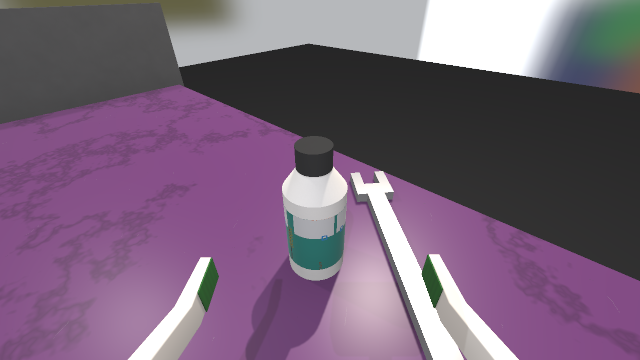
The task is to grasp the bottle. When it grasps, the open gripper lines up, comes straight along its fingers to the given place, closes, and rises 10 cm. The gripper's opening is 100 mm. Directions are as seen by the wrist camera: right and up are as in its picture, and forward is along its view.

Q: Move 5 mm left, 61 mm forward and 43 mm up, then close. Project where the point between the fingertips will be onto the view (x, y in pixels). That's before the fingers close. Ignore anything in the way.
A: (313, 177)

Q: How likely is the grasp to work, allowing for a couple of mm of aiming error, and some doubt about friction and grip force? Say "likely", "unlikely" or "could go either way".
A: unlikely
